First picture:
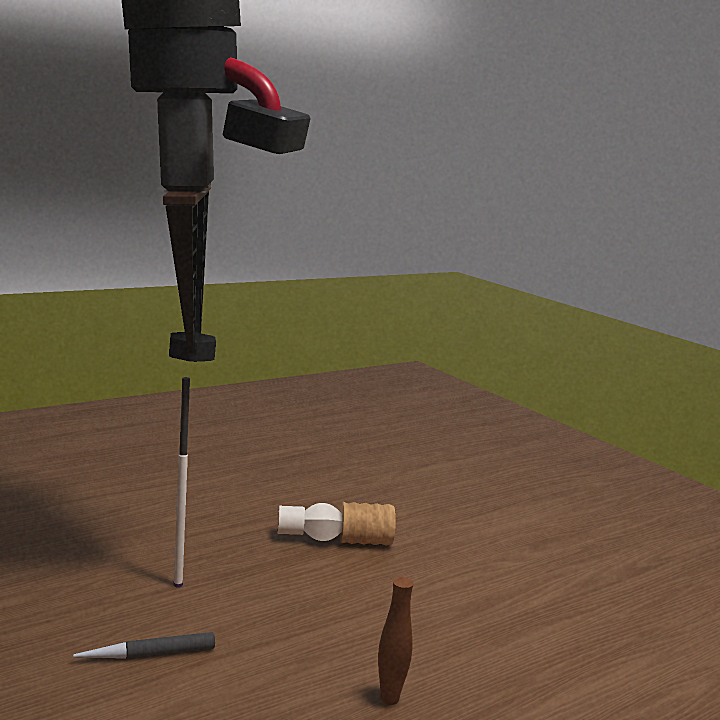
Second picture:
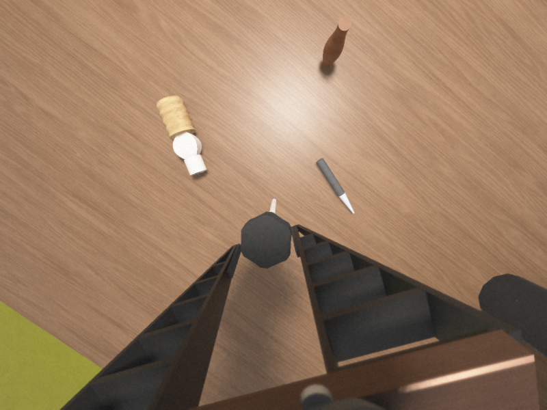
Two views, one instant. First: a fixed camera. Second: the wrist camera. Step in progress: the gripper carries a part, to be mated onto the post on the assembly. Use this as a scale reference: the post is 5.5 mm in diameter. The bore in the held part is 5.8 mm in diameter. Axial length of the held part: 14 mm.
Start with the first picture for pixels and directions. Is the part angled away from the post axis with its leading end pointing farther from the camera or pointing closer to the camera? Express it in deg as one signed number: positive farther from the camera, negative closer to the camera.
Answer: -3
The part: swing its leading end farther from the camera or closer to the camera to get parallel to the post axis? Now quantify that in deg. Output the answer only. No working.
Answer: 3° farther
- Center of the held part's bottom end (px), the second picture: [268, 236]
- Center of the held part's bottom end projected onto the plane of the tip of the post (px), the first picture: [190, 379]
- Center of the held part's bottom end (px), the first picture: [191, 356]
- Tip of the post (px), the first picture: [186, 378]
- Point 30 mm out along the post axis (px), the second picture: [266, 247]
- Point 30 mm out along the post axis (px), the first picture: [187, 338]
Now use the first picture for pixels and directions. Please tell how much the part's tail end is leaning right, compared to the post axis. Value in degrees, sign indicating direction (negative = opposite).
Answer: 3
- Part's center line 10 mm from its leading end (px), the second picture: [266, 240]
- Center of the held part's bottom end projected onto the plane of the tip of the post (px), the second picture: [269, 229]
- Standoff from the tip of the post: 1.75 cm
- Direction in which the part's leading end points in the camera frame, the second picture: [0.11, -0.15, 0.98]
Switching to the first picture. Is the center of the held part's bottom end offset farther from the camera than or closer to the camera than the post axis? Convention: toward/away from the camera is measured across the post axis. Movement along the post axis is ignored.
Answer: Closer
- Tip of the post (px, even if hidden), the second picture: [268, 233]
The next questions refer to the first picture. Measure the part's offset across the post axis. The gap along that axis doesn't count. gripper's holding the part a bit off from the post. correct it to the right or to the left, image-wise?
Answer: to the left
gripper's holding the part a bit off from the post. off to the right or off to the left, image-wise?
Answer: to the right
